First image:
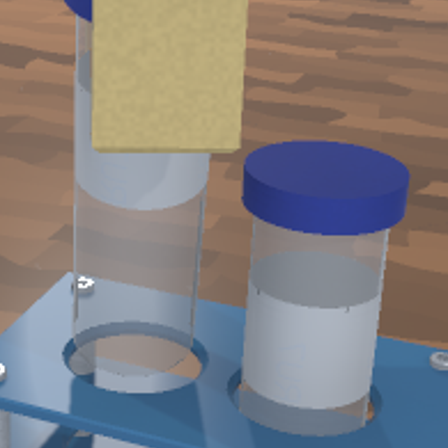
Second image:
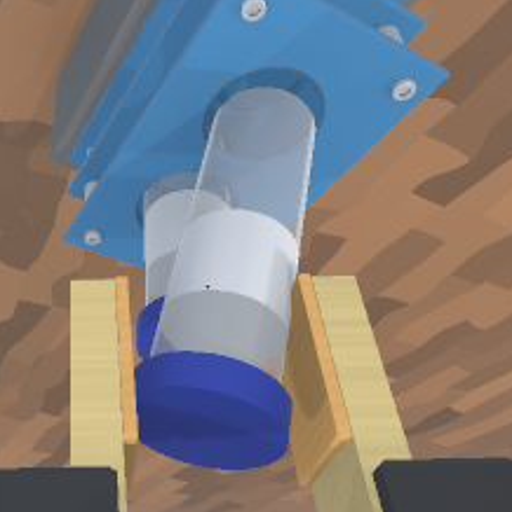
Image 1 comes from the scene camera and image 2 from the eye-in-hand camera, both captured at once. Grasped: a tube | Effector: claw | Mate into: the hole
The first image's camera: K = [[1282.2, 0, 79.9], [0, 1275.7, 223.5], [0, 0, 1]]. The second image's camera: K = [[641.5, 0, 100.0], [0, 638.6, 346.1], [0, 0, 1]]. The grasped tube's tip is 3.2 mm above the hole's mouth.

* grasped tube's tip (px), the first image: (132, 338)
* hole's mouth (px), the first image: (135, 355)
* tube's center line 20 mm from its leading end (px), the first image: (137, 239)
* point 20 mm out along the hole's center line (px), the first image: (139, 241)
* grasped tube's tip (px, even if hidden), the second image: (263, 128)
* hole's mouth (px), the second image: (262, 120)
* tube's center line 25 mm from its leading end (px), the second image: (244, 220)
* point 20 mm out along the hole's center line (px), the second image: (274, 193)
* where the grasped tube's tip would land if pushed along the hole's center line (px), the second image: (261, 118)
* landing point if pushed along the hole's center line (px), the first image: (132, 356)
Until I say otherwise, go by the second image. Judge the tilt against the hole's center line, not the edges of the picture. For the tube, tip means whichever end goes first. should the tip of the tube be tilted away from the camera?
no
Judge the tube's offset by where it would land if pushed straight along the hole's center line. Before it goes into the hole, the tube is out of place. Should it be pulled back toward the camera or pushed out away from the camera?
Pushed out
